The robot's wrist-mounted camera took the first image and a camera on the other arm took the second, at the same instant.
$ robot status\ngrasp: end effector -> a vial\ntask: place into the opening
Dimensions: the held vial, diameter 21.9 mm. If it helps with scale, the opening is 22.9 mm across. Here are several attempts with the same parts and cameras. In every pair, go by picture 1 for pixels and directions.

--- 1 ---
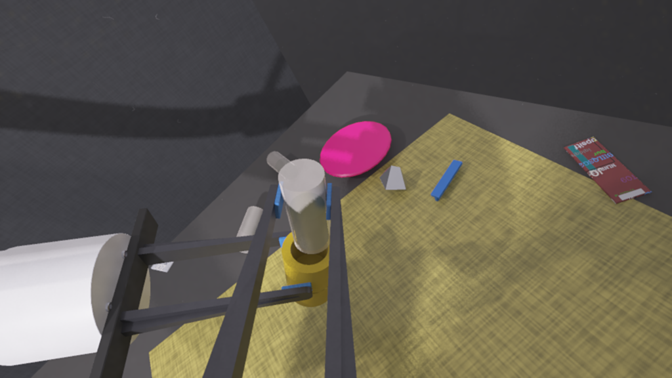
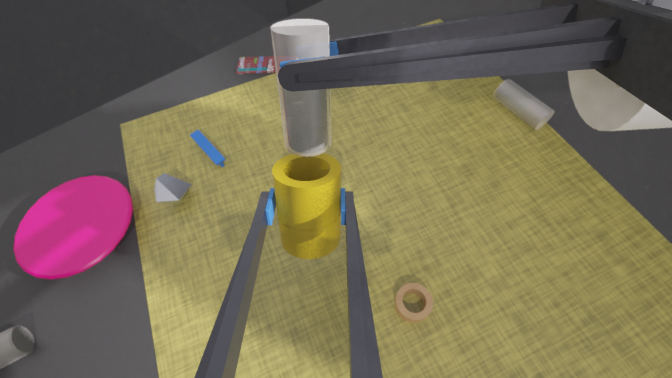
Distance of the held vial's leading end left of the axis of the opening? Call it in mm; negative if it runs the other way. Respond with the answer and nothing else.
-2.5
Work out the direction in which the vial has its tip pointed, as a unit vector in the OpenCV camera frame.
[0.06, 0.68, 0.73]

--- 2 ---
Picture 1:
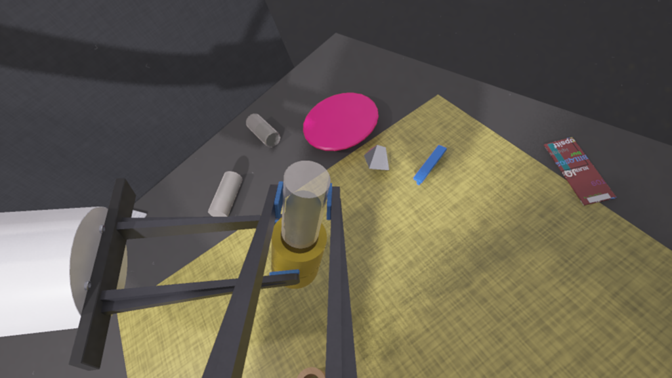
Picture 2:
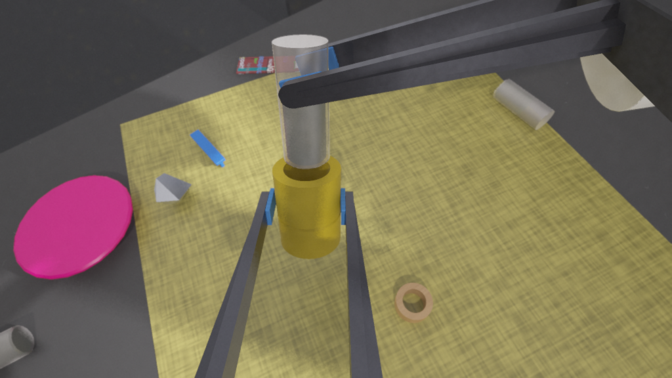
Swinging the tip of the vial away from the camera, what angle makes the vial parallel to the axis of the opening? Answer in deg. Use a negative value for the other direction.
0
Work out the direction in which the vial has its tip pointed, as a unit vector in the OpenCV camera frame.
[-0.15, 0.57, 0.81]
